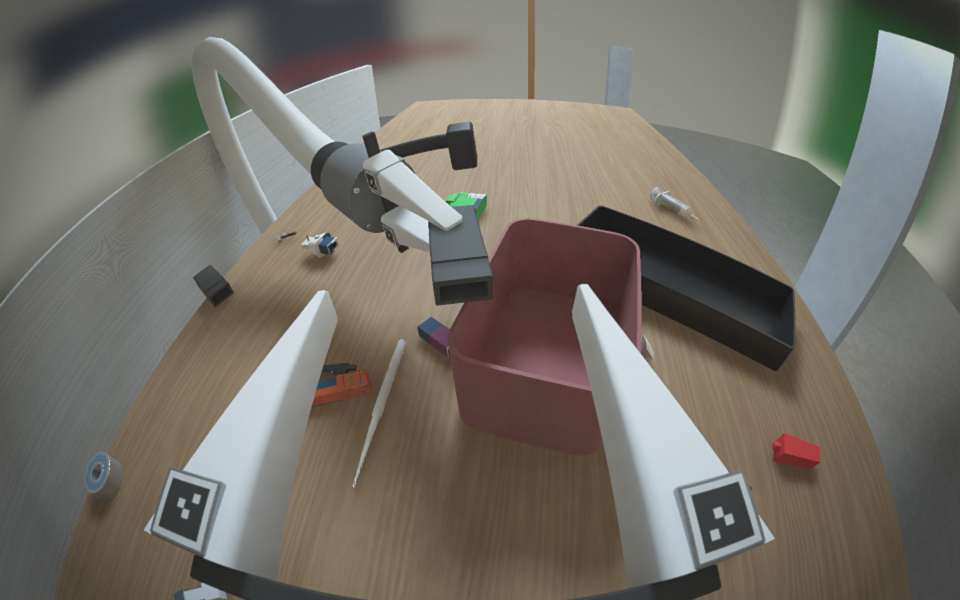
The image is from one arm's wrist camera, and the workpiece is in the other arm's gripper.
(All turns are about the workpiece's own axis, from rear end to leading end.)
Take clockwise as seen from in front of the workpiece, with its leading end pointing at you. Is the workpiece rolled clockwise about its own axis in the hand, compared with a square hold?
Yes

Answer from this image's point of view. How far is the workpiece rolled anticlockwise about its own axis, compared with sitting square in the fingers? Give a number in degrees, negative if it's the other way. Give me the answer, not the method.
-5.8

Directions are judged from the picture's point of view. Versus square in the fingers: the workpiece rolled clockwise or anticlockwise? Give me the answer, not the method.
Clockwise

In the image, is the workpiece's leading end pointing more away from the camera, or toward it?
Toward

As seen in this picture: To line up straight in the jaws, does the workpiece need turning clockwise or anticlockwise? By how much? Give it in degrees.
Anticlockwise, 5.8°
